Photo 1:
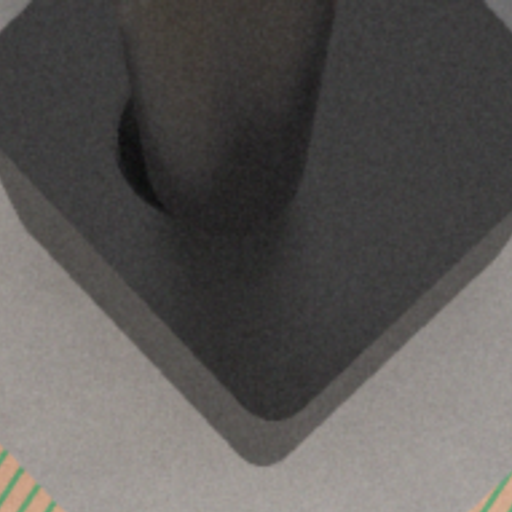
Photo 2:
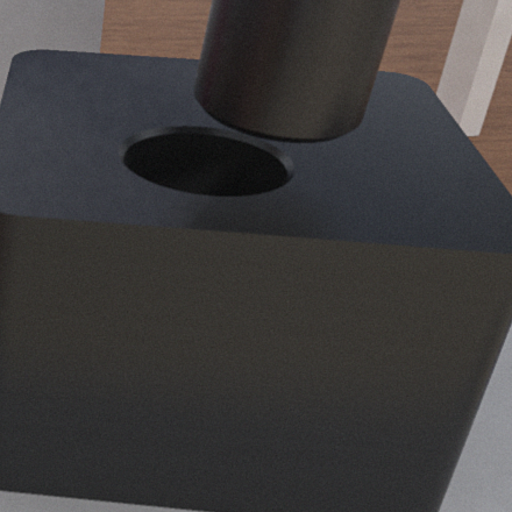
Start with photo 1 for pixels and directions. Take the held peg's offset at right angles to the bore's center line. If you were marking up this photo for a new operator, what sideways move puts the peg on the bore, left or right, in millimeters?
Left, 6.1 mm
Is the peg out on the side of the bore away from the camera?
No
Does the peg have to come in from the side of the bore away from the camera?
No
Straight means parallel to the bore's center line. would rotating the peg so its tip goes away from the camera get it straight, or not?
no
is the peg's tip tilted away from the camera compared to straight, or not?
yes
